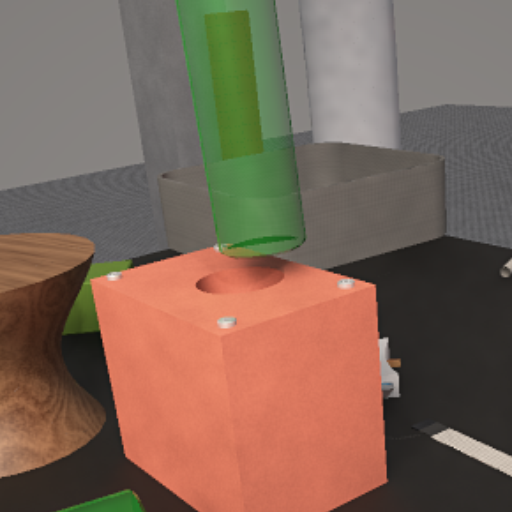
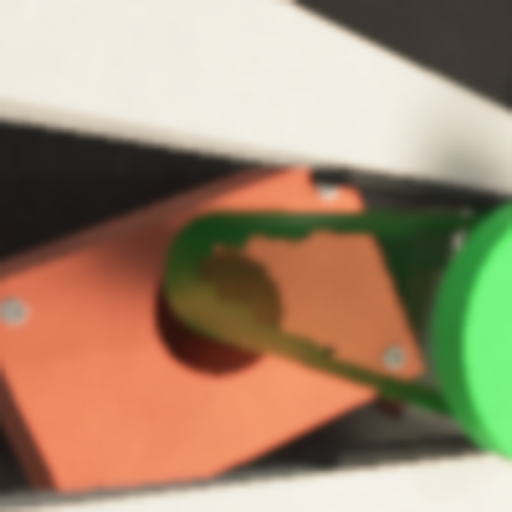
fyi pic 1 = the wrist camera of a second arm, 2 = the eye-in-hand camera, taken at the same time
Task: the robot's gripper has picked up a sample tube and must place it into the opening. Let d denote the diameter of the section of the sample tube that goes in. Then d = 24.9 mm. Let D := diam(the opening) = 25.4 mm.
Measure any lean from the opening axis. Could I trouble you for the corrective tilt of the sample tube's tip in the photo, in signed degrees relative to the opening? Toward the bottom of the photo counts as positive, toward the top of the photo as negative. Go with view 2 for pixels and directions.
+2°
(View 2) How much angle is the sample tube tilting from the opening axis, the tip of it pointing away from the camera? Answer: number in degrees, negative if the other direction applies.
0
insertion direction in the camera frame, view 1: [0.09, 0.91, 0.41]
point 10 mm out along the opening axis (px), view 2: (234, 314)
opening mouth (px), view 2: (219, 312)
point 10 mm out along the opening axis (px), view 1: (235, 245)
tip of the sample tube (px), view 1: (263, 246)
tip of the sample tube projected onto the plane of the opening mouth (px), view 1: (266, 275)
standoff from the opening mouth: 8.3 mm
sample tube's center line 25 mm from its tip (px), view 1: (249, 157)
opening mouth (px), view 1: (240, 279)
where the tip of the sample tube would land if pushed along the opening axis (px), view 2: (217, 272)
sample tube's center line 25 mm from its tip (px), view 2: (270, 280)
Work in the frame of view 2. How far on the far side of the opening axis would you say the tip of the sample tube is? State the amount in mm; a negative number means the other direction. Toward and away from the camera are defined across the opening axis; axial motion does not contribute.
-1.1
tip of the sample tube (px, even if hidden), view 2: (229, 273)
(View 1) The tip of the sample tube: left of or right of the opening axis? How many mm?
7.6 mm right
